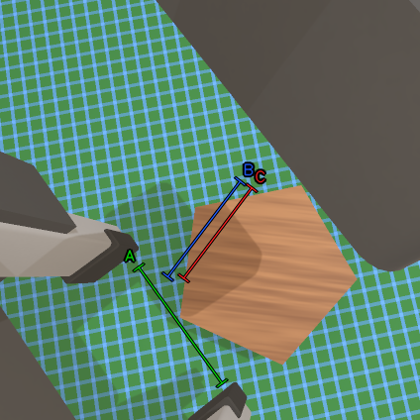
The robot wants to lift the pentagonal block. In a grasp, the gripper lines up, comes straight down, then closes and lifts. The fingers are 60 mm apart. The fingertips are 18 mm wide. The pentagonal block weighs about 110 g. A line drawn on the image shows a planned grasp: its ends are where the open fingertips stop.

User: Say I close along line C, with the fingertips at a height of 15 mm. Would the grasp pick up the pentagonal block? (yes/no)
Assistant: no
